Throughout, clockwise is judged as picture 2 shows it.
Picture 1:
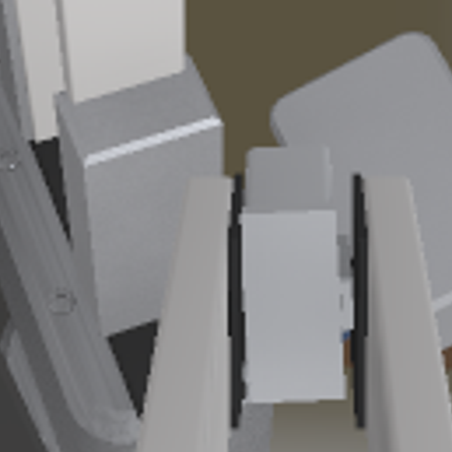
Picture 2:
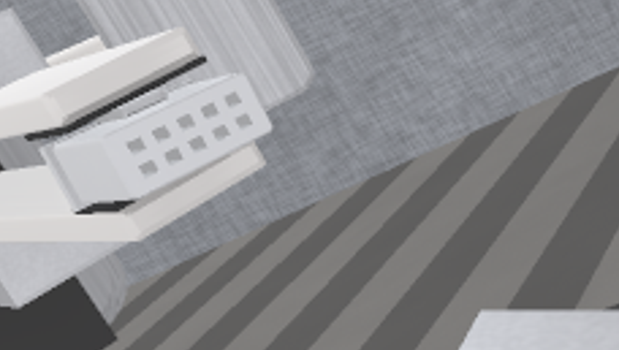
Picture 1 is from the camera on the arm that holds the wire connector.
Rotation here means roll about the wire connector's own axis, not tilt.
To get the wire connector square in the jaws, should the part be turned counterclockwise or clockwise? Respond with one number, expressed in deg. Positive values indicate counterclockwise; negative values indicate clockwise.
3
